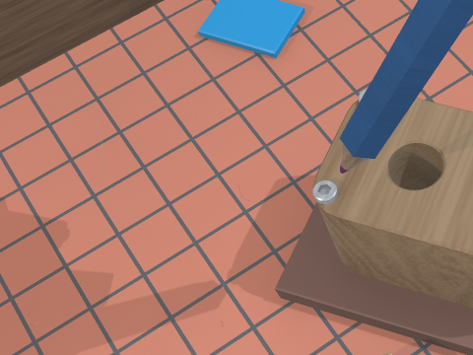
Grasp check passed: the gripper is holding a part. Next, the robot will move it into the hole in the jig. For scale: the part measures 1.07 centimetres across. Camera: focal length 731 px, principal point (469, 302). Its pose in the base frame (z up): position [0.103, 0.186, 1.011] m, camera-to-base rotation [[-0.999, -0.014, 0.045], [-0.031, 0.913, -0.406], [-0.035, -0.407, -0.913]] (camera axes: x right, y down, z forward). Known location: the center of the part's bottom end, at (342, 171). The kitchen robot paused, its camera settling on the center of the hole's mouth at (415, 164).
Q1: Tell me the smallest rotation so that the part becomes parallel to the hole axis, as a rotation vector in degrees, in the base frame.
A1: [0, 29, 0]

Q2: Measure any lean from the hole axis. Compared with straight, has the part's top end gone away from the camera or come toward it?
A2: Toward

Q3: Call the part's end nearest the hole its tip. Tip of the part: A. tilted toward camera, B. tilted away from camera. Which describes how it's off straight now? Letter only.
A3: B

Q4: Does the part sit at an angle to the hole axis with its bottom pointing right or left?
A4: left

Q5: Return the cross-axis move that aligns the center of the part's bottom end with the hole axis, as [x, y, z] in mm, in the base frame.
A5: [-15.7, -13.9, 0.0]

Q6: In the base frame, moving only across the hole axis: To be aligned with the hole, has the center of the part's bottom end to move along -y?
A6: yes

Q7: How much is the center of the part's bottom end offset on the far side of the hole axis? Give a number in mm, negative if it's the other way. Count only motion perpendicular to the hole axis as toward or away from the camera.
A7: -9

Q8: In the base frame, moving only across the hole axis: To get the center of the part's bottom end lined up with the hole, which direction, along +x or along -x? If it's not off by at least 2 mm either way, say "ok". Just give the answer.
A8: -x
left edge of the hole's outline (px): (387, 171)
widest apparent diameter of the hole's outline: 56 px
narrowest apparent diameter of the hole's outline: 47 px
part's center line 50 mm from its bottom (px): (422, 43)
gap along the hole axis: 17 mm
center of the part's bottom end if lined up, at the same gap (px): (408, 126)
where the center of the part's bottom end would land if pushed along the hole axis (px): (354, 207)
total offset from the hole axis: 21 mm
